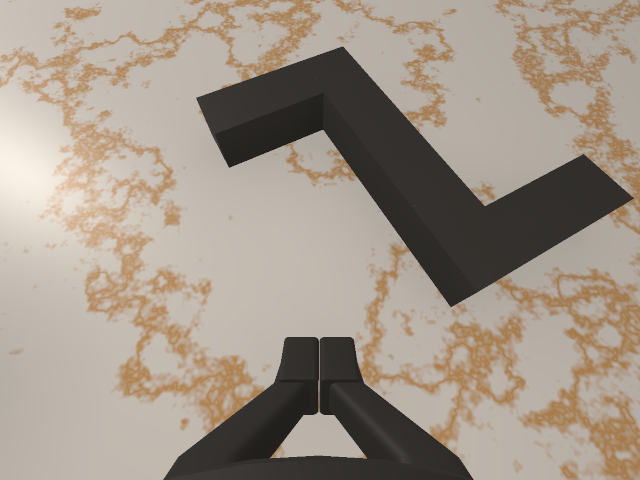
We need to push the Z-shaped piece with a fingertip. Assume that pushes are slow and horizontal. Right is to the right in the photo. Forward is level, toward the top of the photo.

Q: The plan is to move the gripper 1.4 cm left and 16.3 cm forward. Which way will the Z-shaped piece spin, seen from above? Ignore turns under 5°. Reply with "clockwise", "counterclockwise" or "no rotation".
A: clockwise
